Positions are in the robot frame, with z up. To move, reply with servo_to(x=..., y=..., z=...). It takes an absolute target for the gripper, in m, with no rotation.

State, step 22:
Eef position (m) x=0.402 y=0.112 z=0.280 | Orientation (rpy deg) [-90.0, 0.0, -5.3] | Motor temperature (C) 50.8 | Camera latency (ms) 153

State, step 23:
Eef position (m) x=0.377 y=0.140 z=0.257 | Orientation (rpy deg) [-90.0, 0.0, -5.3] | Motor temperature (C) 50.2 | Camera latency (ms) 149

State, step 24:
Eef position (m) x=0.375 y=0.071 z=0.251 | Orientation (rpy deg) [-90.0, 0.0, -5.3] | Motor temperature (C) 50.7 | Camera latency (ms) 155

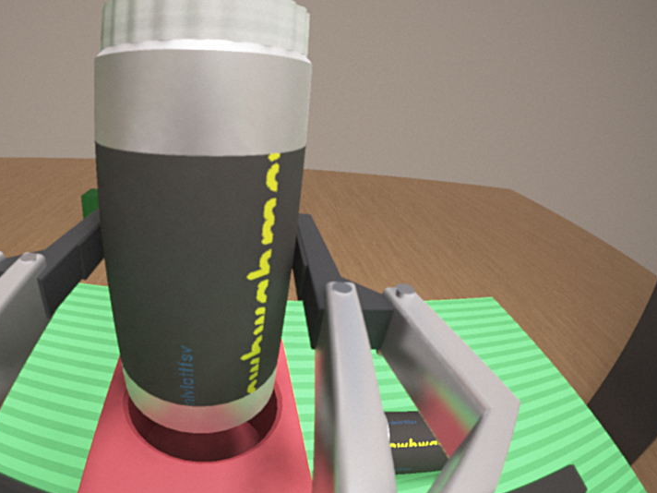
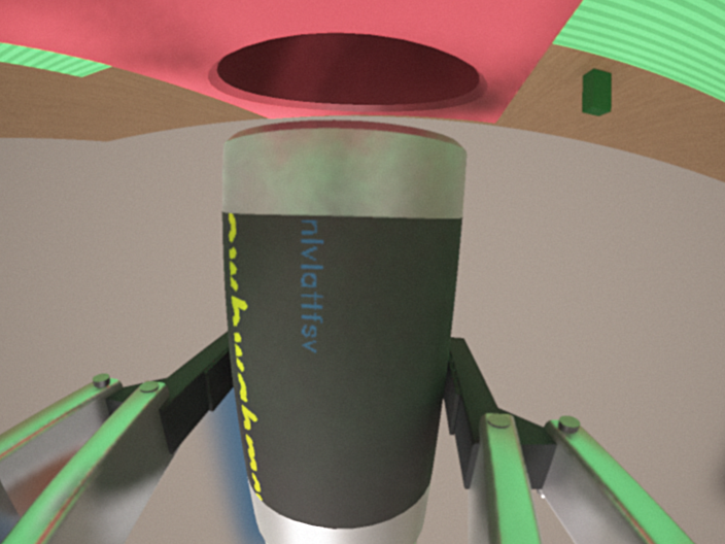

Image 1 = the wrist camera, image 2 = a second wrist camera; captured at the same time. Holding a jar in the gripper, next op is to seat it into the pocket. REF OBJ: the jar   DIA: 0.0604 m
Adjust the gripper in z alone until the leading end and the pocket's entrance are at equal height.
servo_to(x=0.375, y=0.071, z=0.235)
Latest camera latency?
155 ms
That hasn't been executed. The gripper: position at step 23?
x=0.377 y=0.140 z=0.257
